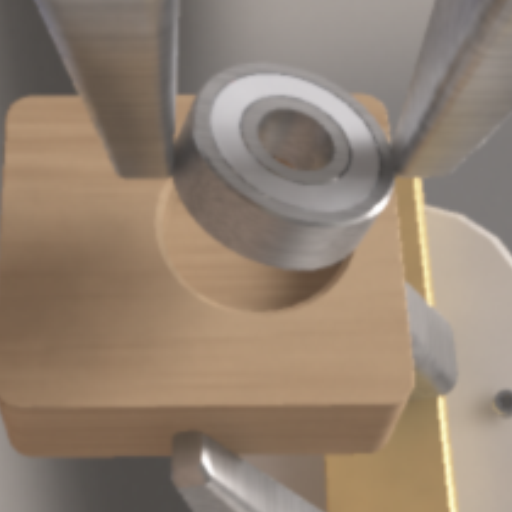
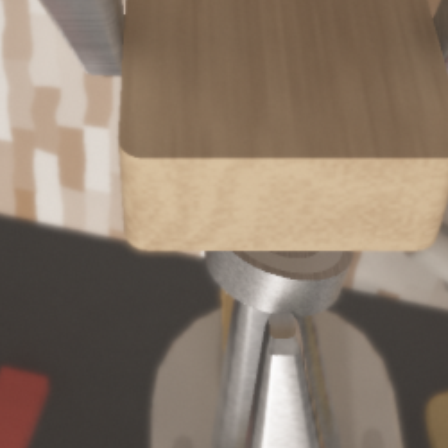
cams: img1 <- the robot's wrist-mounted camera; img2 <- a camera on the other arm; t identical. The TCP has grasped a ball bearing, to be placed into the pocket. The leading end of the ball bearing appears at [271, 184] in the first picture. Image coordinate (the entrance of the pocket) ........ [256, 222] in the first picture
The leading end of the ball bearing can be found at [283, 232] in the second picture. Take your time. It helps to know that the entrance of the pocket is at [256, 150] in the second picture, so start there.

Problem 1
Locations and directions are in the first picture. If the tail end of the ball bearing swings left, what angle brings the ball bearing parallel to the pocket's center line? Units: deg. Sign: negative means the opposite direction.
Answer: 14

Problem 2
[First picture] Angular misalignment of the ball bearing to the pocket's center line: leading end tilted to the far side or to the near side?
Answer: Near side

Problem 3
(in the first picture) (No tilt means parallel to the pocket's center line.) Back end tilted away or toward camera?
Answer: away

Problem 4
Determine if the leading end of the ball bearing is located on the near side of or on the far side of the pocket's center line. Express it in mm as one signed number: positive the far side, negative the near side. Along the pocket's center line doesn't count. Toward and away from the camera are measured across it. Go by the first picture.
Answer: -4.5

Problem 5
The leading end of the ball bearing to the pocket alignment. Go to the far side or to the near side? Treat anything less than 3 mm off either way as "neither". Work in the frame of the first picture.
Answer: Far side

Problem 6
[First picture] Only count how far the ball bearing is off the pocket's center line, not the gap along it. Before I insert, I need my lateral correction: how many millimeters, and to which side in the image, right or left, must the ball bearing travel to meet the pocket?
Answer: 0.9 mm, left

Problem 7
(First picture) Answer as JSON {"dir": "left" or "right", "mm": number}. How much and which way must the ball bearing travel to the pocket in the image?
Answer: {"dir": "left", "mm": 0.9}
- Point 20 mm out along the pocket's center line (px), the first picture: [270, 122]
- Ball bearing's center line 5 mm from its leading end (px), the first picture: [290, 148]
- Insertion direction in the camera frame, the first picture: [-0.01, 0.47, 0.88]
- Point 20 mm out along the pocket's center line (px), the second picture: [248, 245]
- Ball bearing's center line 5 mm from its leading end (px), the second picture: [274, 261]
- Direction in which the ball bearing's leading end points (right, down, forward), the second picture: [0.21, -0.87, -0.45]
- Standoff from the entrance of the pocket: 16.8 mm
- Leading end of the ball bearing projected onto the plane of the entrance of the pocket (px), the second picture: [294, 151]
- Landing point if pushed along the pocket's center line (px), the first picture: [259, 262]
